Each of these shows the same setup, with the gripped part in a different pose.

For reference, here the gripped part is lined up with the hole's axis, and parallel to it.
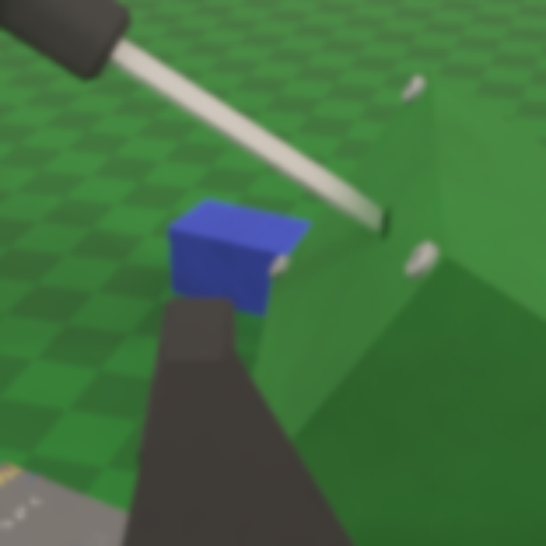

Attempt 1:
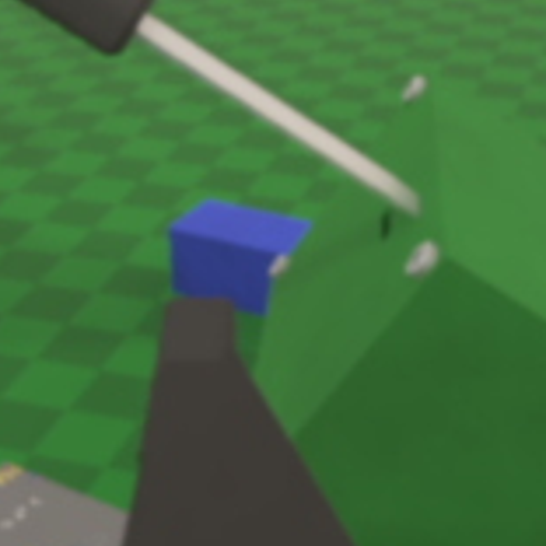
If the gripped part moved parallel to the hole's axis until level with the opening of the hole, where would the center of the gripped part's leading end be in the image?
[417, 207]
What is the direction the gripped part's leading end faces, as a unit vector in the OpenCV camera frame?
[0.83, 0.50, 0.24]

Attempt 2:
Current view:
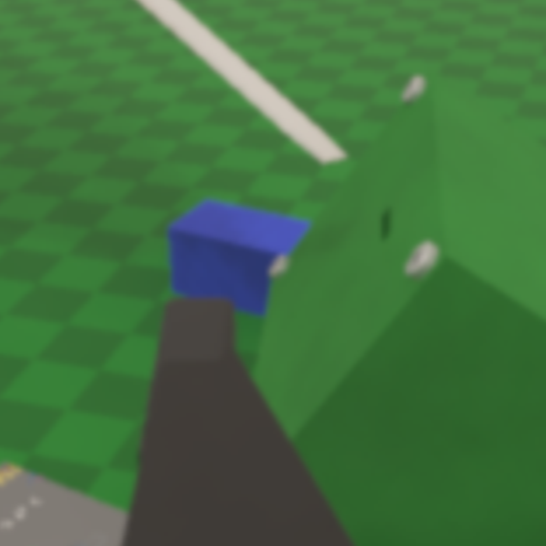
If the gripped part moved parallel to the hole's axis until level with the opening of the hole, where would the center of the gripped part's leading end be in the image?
[401, 203]
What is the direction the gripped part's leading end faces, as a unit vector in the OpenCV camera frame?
[0.71, 0.67, -0.19]
